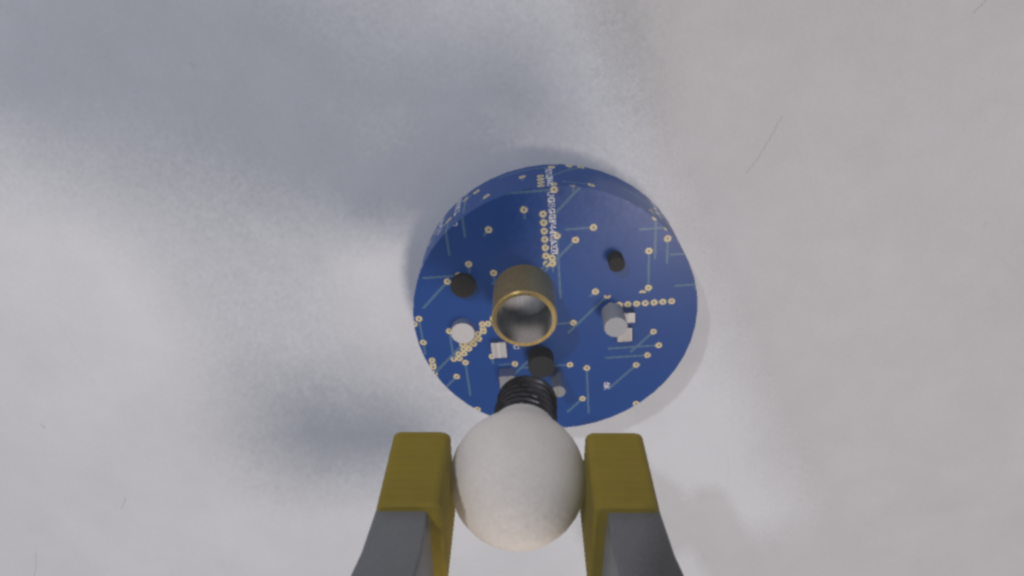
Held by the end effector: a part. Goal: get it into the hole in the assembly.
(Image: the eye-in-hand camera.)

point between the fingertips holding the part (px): [517, 475]
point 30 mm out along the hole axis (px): [525, 391]
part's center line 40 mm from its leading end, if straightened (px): [529, 547]
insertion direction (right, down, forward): [0.01, -0.49, 0.87]
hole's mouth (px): [524, 319]
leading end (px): [527, 401]
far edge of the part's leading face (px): [527, 427]
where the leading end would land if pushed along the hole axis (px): [526, 332]
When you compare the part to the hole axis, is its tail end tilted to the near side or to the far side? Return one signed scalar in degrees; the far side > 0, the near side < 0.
-11
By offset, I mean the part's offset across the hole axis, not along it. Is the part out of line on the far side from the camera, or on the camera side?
On the far side from the camera, 3.8 mm.
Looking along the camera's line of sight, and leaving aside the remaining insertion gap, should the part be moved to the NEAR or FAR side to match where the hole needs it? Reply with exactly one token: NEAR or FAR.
NEAR
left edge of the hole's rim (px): [496, 320]
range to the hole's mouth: 17.3 cm
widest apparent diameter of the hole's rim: 56 px
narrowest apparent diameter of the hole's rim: 47 px
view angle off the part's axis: 29°
